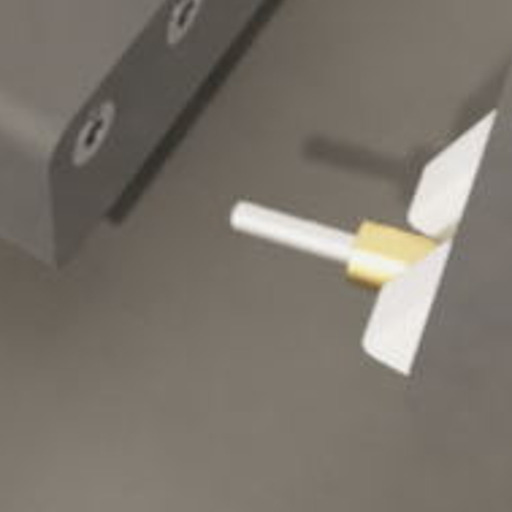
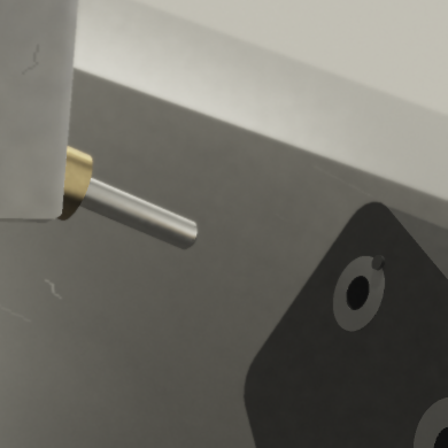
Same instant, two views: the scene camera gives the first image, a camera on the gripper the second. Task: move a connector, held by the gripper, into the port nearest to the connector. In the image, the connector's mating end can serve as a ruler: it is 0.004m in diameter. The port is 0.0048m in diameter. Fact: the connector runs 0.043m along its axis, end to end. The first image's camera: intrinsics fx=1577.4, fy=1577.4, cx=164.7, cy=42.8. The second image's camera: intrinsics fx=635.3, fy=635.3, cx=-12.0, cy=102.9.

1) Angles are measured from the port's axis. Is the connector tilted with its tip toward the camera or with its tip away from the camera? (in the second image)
It's tilted 11.8° with its tip away from the camera.
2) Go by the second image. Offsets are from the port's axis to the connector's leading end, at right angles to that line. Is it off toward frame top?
No
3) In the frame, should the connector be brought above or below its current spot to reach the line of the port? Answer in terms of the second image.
Above
